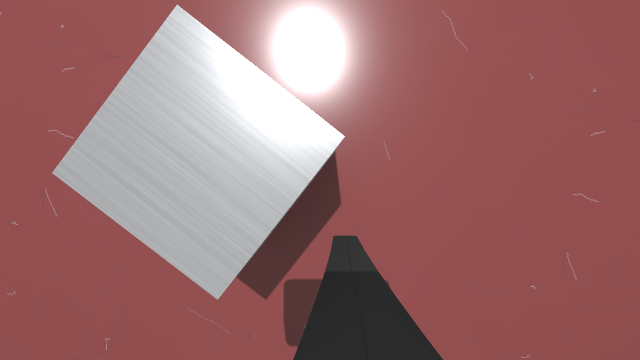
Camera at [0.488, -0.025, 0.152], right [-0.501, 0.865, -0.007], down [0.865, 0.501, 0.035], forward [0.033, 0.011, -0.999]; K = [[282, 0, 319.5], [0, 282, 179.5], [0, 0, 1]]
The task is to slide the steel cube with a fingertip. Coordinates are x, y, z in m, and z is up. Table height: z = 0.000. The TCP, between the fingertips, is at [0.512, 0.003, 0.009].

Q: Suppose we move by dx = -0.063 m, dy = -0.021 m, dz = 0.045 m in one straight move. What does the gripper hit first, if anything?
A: Nothing

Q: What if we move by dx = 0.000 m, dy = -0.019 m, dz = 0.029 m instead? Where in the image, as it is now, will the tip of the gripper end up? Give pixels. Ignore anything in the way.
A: [309, 232]

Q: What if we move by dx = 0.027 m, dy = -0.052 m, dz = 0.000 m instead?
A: [230, 234]

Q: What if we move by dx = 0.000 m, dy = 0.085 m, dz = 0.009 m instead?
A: [497, 330]
